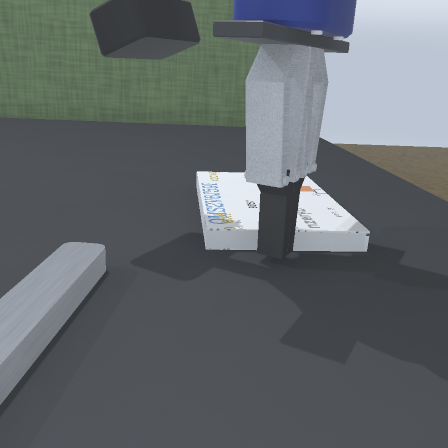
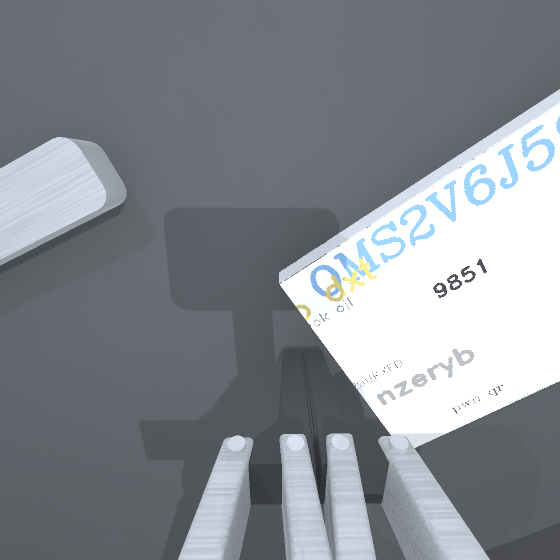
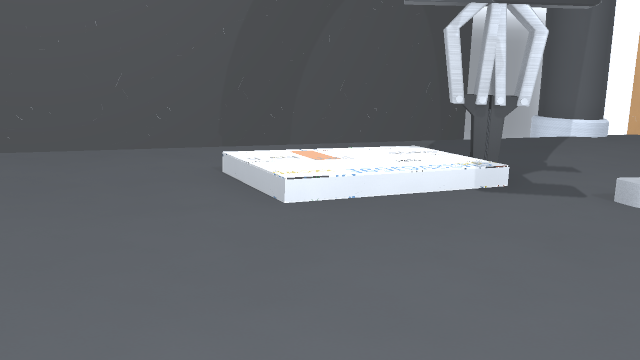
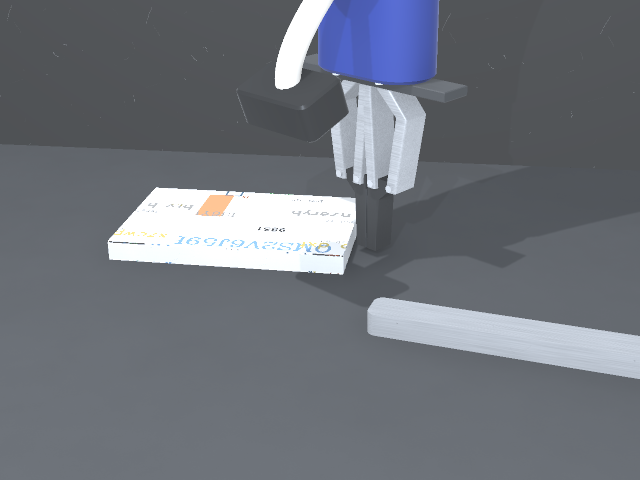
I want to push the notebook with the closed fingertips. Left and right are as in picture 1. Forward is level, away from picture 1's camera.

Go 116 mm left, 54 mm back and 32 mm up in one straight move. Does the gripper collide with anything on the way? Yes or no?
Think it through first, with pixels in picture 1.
Path of the gripper's tip: (275, 251) to (22, 215)
Height above the table: 5 mm to 37 mm
Nothing is in the way.
Answer: No
